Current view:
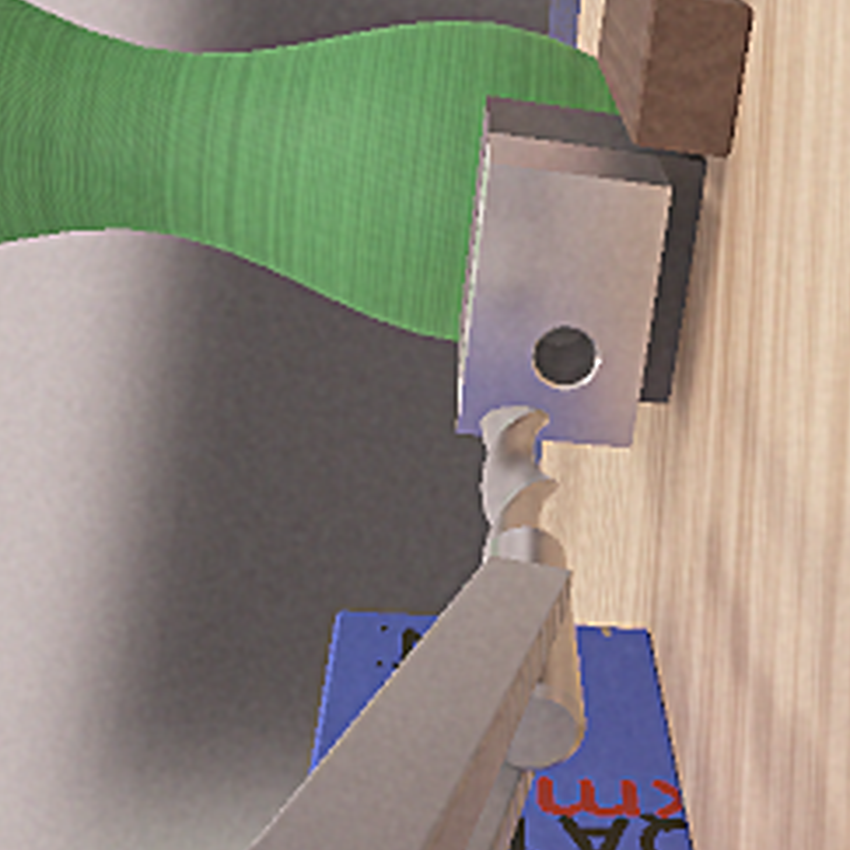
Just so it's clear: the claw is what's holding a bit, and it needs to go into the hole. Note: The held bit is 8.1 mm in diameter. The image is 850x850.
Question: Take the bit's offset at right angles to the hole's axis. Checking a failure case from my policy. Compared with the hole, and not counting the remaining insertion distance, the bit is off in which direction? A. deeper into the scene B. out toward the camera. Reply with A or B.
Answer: B
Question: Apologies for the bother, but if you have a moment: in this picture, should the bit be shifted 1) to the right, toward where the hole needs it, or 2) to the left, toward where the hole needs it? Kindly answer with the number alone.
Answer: 1
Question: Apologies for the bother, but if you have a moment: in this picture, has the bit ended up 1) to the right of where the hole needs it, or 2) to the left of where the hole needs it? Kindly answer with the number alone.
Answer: 2
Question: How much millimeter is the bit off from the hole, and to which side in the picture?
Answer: 7 mm to the left
